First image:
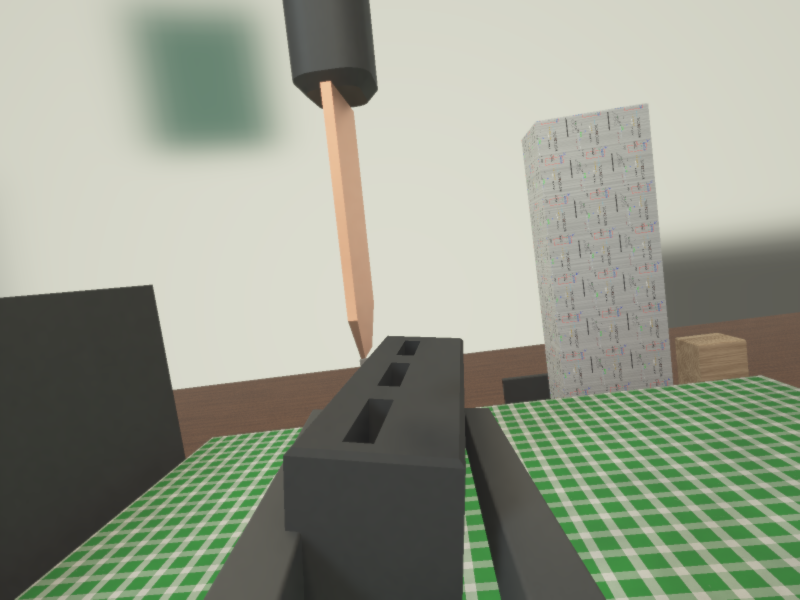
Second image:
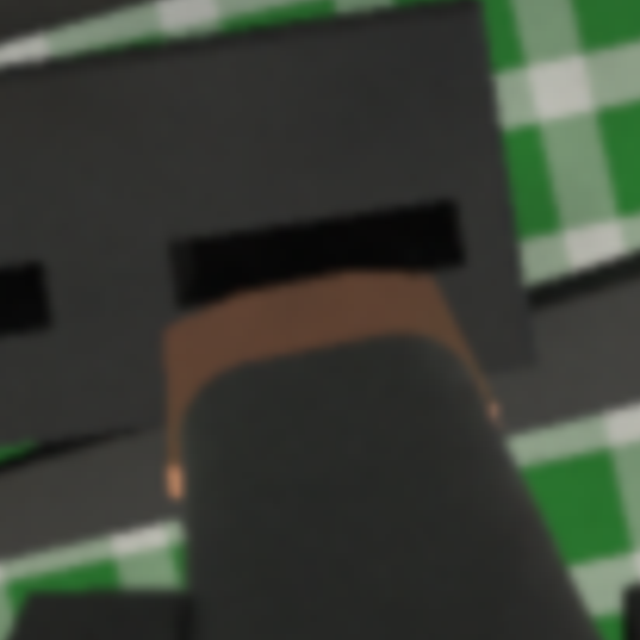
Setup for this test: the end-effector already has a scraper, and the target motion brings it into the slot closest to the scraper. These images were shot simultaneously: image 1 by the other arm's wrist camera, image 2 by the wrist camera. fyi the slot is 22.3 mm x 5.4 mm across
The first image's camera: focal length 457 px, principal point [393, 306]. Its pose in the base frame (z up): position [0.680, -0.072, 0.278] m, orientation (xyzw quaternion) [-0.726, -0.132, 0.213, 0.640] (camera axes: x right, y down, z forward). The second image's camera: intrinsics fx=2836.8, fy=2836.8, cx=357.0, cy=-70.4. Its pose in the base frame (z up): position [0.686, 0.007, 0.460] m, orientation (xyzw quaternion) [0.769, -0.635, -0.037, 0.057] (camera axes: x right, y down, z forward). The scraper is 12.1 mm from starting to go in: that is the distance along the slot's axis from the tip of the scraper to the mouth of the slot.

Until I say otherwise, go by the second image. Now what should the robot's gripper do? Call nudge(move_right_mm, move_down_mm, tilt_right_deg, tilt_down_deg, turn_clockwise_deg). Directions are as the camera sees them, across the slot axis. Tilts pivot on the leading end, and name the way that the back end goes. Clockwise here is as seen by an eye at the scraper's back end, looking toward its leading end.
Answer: nudge(1.5, -1.3, -4, -5, 2)
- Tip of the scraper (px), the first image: [366, 352]
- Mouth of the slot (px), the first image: [371, 418]
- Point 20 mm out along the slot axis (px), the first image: [371, 312]
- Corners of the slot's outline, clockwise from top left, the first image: [368, 398], [394, 399], [374, 443], [341, 441]
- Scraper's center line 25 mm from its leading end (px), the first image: [352, 217]
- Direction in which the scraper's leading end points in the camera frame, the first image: [0.10, 0.98, 0.16]
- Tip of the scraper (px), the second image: [294, 290]
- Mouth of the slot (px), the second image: [316, 254]
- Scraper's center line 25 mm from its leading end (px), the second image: [314, 369]
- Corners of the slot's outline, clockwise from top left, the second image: [166, 241], [457, 197], [467, 267], [176, 311]
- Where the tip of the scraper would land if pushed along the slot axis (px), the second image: [297, 272]
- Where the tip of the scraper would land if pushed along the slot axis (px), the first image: [367, 414]
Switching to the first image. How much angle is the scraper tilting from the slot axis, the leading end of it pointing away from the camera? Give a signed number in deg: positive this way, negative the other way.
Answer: 2
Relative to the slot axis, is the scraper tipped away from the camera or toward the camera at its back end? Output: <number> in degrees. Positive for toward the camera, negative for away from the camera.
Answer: 2
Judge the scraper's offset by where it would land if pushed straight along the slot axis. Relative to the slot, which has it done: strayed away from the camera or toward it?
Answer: away
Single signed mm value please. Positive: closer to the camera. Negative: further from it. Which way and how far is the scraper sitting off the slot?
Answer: -1.8
